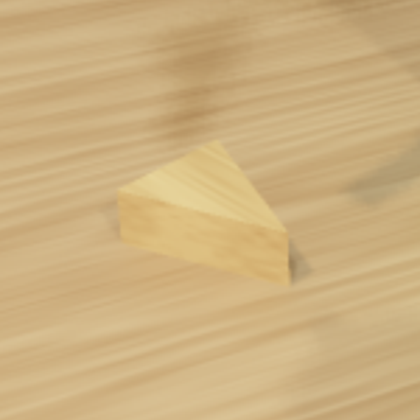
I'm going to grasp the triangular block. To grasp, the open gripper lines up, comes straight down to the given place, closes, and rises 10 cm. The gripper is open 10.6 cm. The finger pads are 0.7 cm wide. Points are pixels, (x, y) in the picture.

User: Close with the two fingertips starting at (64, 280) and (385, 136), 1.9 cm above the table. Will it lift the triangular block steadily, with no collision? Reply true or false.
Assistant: false
